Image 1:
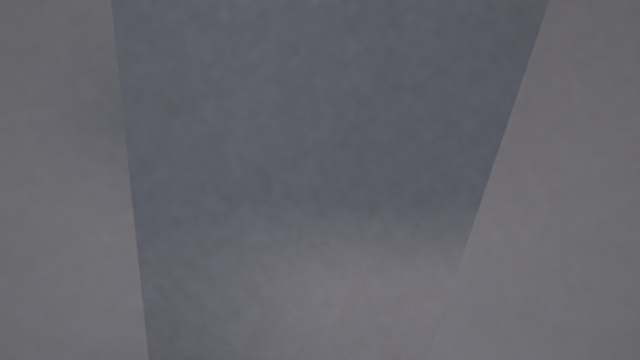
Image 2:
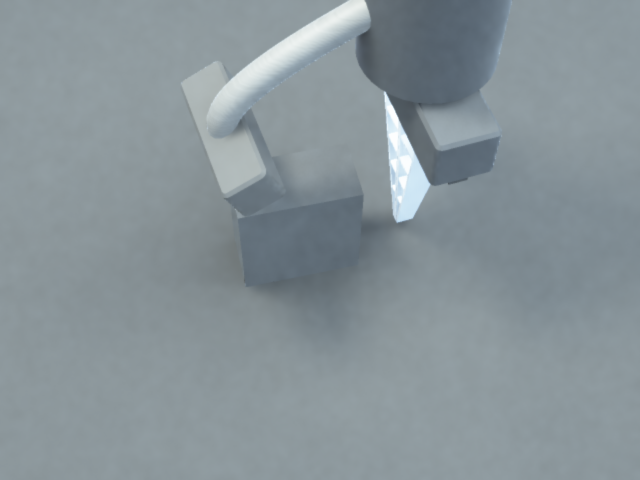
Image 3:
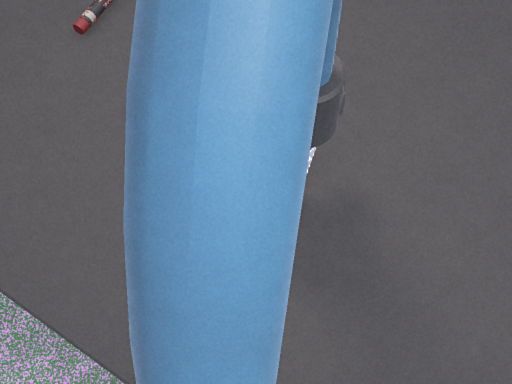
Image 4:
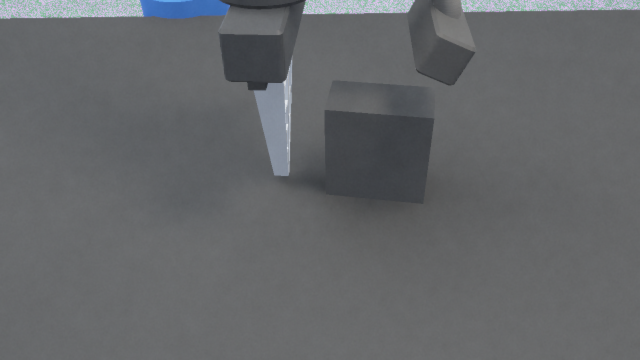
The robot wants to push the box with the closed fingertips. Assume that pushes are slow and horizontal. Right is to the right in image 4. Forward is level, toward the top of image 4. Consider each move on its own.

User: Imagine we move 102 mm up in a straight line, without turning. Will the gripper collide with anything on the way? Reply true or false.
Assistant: false

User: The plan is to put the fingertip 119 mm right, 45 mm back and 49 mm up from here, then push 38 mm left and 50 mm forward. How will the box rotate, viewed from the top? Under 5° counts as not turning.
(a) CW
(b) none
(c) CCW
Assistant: c
